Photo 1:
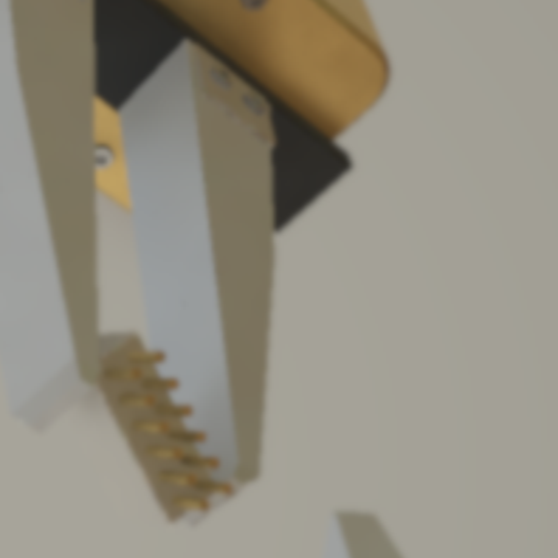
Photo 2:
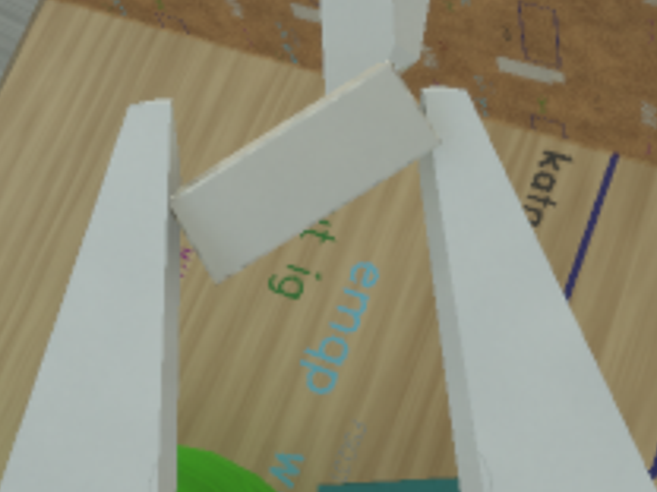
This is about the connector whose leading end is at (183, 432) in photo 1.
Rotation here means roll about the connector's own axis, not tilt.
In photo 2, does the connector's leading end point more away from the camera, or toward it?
away
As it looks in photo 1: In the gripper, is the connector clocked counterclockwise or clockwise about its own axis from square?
clockwise
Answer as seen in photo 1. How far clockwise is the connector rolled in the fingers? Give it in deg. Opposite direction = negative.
29.6
